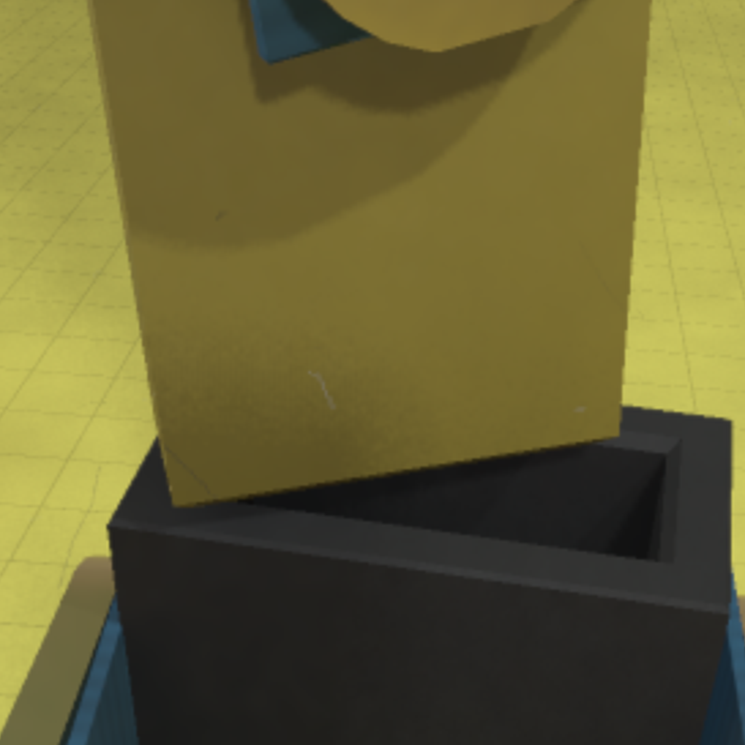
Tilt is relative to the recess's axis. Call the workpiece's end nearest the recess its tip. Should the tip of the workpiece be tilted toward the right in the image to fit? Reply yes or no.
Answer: no
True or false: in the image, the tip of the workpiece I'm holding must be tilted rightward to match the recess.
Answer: False
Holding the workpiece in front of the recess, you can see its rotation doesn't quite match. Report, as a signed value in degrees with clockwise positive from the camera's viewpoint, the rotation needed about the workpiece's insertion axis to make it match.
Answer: +24 degrees
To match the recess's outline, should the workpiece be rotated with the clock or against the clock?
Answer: with
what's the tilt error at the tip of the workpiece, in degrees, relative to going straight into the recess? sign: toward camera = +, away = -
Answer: +2°
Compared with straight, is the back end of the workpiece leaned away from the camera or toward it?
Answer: Away from the camera
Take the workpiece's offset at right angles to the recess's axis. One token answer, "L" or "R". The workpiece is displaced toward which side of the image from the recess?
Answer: L
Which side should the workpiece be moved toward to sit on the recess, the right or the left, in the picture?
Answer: right
